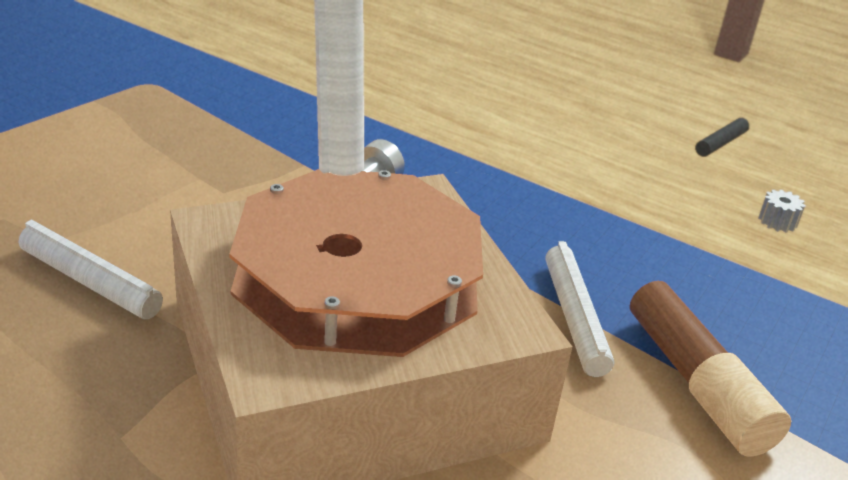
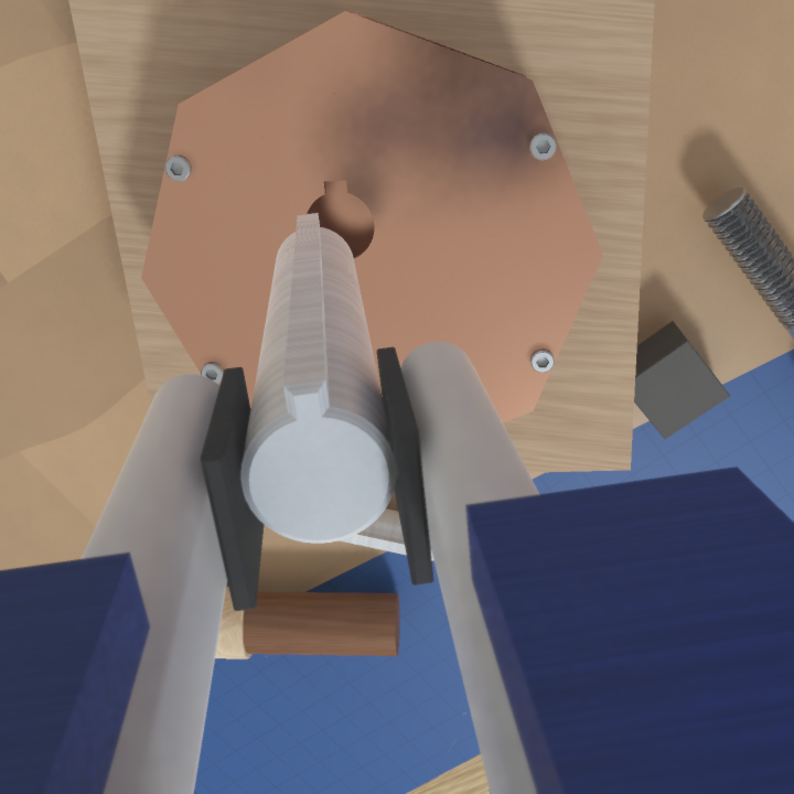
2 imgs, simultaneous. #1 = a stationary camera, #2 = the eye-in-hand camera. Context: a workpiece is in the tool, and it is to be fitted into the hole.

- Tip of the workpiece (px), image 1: (344, 169)
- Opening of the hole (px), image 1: (342, 245)
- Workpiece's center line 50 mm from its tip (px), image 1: (343, 56)
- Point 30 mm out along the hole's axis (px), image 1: (345, 189)
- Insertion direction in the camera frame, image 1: [-0.09, 0.82, 0.56]
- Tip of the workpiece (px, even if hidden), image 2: (315, 264)
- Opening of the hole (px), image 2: (339, 227)
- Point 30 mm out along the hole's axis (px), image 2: (322, 255)
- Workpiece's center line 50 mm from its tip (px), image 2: (316, 339)
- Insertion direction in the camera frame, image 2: [0.07, -0.40, 0.91]
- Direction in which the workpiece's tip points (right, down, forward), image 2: [-0.10, -0.38, 0.92]
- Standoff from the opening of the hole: 40.5 mm
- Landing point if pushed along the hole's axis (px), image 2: (339, 224)
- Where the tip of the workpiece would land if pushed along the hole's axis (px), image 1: (341, 245)
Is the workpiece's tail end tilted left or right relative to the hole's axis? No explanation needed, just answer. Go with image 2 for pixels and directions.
Right
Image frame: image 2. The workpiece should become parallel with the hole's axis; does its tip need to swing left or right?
Right
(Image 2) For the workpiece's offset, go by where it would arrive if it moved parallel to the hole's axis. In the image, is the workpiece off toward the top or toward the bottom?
Top
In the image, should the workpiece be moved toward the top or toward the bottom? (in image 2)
Bottom
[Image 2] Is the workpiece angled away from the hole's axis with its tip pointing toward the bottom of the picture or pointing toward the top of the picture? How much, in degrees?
Down, 1 degree
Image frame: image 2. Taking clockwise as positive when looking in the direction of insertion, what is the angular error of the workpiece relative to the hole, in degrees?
-2°
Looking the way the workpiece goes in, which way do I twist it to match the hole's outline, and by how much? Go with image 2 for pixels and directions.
Clockwise, 2°
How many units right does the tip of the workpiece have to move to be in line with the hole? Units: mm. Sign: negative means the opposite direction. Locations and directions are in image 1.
0.6
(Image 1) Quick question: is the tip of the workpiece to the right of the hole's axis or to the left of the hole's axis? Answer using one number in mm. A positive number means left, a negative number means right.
0.6
